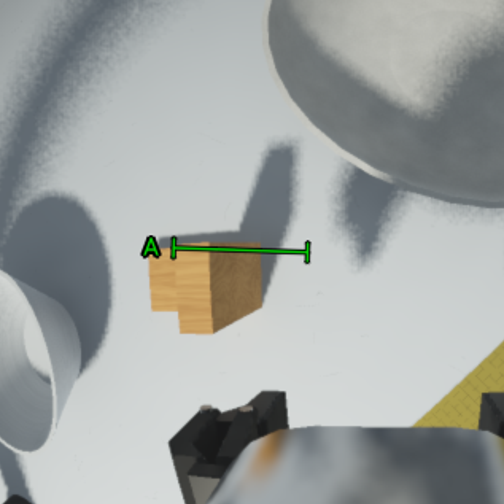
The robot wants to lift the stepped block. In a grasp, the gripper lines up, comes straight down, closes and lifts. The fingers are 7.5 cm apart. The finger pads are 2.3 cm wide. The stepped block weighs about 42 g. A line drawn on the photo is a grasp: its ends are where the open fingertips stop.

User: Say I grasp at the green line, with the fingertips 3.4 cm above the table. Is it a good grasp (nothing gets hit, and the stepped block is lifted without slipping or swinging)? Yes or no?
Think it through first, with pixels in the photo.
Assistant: Open fingertips: (173, 247) and (307, 252)
Way in: clear.
The fingers overlap it by 3.7 cm from their tips.
Width at the pads: 1.7 cm
Once gripped, the pads press on it head-on.
Weight: about 42 g
Center of mass: (212, 280), 1.9 cm horizontally from the middle of where it's gripped
The pads can hold that.
Answer: Yes
